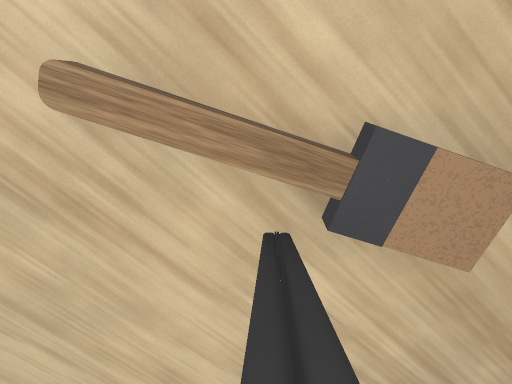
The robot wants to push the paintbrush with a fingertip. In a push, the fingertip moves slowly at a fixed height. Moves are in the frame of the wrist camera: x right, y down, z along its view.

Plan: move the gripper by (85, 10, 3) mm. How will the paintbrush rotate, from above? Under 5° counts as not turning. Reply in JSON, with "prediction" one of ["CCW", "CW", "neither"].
{"prediction": "neither"}
